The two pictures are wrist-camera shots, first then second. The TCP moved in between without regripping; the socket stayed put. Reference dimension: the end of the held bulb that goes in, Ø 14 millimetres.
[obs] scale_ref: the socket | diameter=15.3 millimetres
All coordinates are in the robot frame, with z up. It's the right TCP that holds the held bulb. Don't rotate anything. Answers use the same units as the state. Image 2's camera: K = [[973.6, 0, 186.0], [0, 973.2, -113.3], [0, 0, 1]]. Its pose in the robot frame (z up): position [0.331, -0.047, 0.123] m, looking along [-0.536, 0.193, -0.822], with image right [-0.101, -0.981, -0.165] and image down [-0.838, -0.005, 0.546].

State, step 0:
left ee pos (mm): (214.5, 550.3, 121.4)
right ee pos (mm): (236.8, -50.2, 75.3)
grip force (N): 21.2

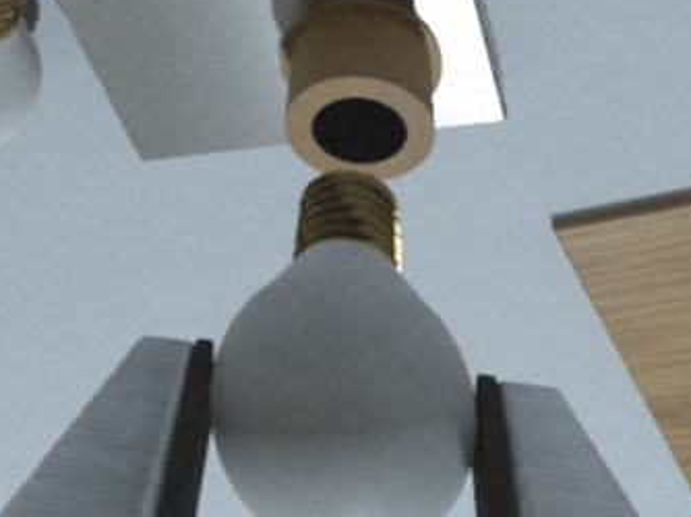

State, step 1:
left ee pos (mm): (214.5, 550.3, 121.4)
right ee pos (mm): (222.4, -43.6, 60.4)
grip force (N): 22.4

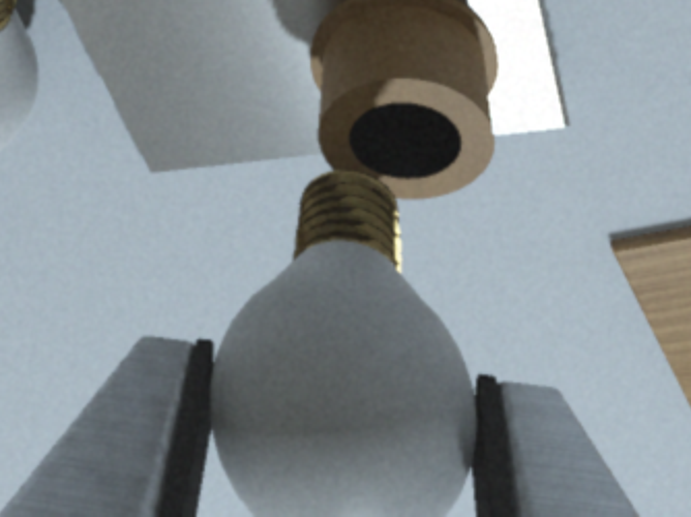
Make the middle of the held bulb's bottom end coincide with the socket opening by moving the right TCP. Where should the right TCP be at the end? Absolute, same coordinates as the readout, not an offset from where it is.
(230.5, -51.2, 55.5)

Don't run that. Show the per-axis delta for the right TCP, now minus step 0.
(-14.4, 6.6, -14.9)
